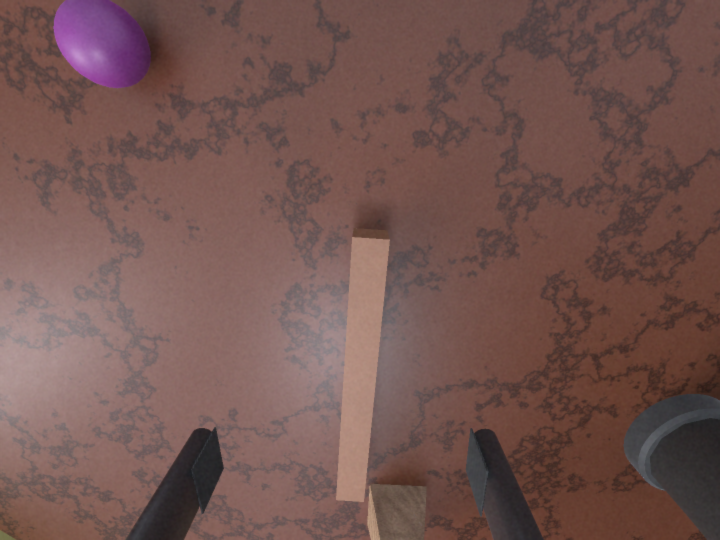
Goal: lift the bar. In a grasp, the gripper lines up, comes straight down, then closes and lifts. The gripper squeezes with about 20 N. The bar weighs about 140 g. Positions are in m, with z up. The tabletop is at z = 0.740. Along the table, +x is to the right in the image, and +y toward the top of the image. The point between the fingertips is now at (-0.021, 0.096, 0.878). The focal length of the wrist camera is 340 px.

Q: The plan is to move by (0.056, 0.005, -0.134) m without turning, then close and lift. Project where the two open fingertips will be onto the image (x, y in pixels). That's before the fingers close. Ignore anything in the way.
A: (366, 297) and (493, 296)

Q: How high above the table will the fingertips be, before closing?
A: 0.004 m

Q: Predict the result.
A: A finger hits the bar on the way in.
